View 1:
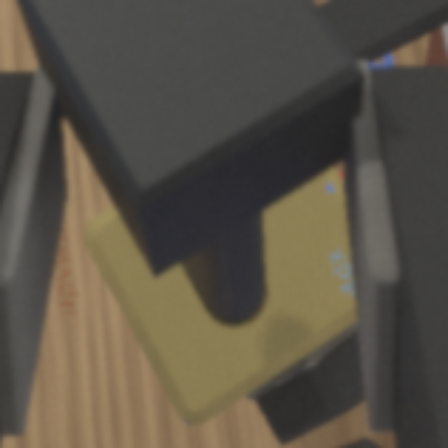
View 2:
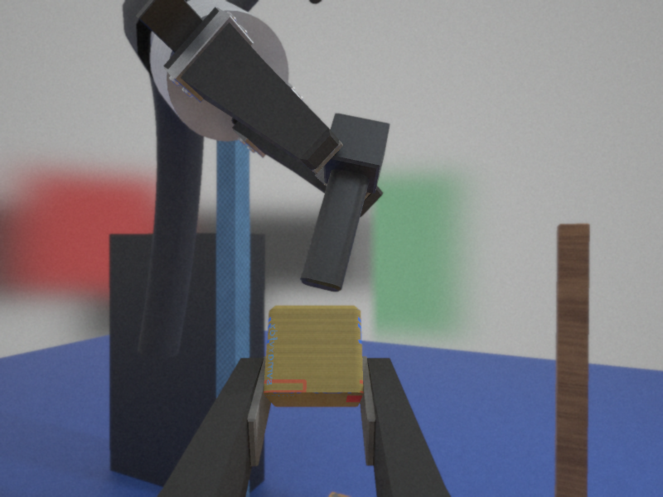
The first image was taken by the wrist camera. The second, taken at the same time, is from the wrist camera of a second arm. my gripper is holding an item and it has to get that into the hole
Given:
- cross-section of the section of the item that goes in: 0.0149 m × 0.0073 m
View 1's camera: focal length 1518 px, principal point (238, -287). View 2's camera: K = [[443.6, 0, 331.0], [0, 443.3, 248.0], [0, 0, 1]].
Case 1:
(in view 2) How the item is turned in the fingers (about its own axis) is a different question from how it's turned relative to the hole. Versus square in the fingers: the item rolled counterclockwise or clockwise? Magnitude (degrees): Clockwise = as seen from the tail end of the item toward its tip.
31° counterclockwise
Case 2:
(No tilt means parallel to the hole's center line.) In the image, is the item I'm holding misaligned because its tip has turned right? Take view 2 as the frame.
No
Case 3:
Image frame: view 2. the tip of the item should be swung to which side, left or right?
right
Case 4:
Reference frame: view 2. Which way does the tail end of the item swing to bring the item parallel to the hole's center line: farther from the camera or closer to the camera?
farther
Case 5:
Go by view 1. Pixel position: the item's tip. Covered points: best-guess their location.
(217, 260)
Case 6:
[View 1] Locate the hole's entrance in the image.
(218, 263)
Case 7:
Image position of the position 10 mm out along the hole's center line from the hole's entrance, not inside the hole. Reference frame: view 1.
(218, 262)
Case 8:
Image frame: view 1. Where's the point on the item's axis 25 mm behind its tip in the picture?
(208, 189)
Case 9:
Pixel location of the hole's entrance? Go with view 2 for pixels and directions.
(319, 322)
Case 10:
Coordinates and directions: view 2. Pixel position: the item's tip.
(320, 286)
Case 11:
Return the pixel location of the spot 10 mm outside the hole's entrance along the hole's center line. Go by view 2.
(319, 293)
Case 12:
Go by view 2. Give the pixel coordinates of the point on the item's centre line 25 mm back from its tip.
(337, 222)
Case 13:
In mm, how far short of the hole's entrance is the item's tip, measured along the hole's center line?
12.5 mm
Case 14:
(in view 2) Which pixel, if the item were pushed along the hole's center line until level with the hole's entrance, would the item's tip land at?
(319, 322)
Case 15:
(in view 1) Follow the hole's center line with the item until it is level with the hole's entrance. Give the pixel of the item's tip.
(218, 261)
